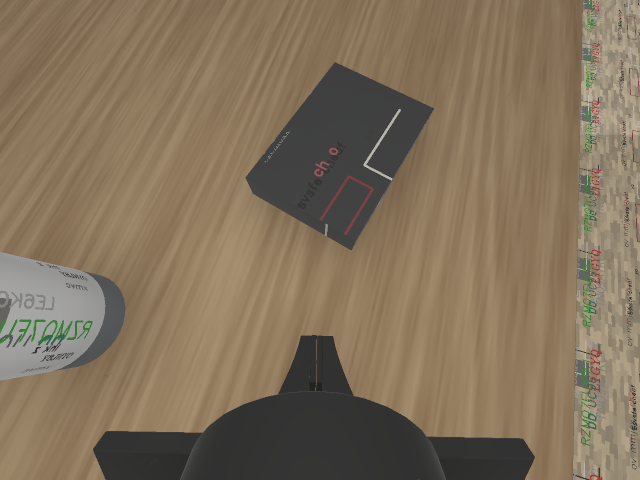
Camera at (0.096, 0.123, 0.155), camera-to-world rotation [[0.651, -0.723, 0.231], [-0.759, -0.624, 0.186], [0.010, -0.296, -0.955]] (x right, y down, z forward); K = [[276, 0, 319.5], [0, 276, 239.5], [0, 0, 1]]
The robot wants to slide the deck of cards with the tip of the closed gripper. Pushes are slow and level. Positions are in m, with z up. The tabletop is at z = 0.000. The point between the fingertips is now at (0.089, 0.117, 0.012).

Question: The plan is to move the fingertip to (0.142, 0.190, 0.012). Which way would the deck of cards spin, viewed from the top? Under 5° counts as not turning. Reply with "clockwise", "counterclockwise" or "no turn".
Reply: clockwise
